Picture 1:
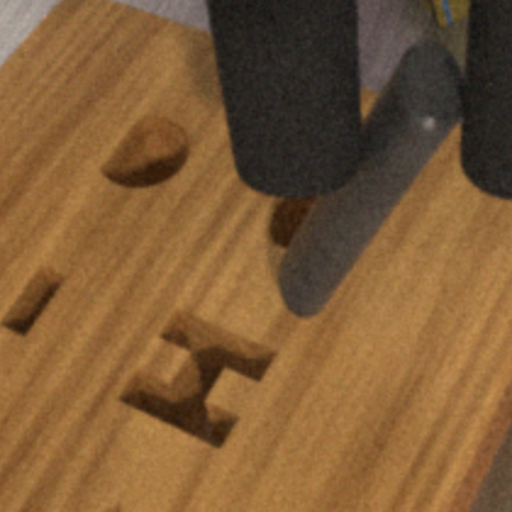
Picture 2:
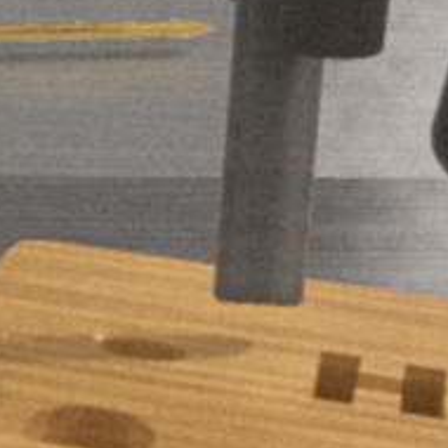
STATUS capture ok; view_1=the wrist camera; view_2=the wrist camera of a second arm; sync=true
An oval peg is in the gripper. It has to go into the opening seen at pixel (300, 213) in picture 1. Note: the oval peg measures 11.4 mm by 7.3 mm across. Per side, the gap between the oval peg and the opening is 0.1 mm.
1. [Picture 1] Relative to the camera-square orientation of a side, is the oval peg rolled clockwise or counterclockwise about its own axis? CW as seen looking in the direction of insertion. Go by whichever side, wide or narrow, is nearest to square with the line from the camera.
counterclockwise
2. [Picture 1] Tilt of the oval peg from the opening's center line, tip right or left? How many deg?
left, 18°
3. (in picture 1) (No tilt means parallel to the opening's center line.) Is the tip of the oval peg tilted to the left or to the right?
The tip is tilted to the left.
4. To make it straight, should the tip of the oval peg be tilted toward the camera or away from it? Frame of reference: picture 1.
The tip should be tilted 5° toward the camera.
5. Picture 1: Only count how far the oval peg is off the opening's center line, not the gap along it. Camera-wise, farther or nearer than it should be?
Nearer
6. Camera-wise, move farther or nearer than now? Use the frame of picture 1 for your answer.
Farther
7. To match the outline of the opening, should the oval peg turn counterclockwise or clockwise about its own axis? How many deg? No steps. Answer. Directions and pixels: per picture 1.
clockwise, 24°
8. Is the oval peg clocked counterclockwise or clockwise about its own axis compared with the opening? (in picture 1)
counterclockwise
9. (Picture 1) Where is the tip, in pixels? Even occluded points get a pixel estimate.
(303, 281)
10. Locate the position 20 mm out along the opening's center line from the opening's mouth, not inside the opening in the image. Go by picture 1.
(298, 119)
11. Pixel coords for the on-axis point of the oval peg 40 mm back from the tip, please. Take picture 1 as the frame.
(422, 100)
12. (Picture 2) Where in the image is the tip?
(257, 304)
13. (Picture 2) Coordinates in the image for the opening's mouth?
(142, 346)
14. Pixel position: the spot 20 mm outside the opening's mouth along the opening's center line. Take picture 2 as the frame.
(157, 183)
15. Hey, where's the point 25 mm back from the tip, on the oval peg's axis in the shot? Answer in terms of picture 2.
(275, 93)
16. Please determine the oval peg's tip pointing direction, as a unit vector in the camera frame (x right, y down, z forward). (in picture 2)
[-0.06, 0.98, 0.17]
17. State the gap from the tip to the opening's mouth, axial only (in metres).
0.0049 m
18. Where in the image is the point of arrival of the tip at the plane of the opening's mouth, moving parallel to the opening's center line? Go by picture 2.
(252, 341)
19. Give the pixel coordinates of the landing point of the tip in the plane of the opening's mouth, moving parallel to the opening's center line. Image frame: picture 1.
(304, 300)
